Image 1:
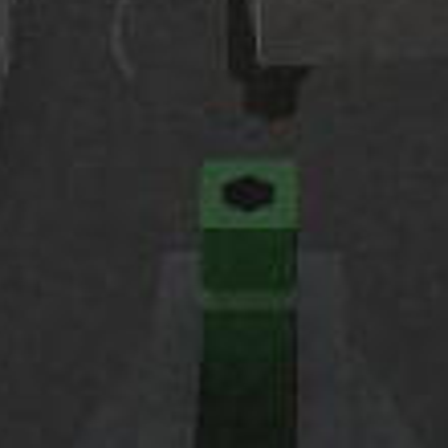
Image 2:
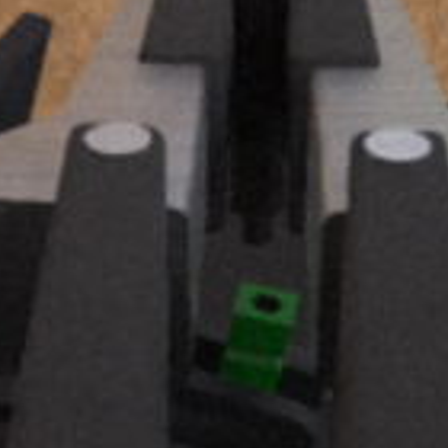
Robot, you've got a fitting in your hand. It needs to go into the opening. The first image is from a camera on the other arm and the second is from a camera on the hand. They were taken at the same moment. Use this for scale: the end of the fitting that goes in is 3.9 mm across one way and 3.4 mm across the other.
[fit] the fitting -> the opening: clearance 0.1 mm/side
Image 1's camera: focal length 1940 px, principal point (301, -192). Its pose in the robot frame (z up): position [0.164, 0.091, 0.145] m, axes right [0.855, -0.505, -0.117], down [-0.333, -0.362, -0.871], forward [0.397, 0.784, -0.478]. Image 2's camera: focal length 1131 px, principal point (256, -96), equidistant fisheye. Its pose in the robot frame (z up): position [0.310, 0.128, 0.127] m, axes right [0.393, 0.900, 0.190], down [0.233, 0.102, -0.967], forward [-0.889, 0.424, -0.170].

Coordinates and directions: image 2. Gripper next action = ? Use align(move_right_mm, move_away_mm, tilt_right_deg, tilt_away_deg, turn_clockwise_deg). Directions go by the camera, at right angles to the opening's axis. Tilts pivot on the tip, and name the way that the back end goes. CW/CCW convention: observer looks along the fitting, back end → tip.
align(3.0, 1.7, 9, 0, -9)
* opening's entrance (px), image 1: (248, 193)
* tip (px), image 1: (272, 102)
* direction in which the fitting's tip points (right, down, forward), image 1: [-0.01, 0.79, 0.61]
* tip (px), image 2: (255, 238)
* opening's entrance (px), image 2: (266, 303)
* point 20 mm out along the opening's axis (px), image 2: (298, 165)
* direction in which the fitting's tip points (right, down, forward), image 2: [-0.02, 0.96, 0.27]
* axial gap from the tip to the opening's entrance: 10.2 mm
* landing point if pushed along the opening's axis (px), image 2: (240, 306)
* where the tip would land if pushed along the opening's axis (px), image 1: (273, 222)
